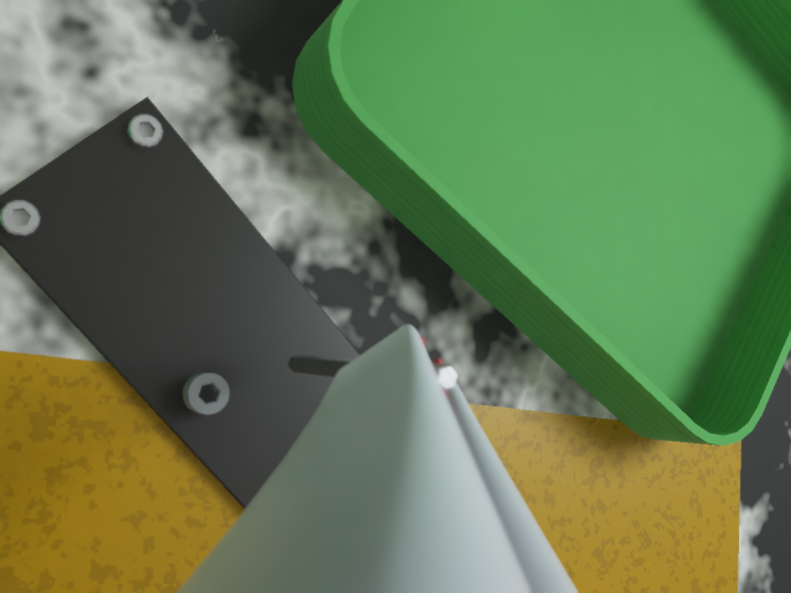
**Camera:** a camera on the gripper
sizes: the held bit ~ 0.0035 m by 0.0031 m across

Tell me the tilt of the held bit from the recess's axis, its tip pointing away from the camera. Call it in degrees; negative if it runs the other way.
-1.1
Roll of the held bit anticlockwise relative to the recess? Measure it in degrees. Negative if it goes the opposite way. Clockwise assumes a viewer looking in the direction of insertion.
1.8
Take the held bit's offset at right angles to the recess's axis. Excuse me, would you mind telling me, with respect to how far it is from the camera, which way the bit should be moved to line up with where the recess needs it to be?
Nearer the camera
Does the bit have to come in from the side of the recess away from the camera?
Yes
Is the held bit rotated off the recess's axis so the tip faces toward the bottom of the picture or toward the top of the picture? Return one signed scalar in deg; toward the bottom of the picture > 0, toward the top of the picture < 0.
-3.2
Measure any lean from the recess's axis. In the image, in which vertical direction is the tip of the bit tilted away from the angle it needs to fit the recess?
Up
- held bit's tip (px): (295,363)
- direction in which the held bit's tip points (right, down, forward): [-0.47, 0.04, 0.88]
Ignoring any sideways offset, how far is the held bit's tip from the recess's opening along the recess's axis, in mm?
Unclear when looking along the axis: about 0 to 16 mm. A look from the side would settle it.
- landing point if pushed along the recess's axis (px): (283,364)
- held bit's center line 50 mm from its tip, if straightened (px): (414,355)
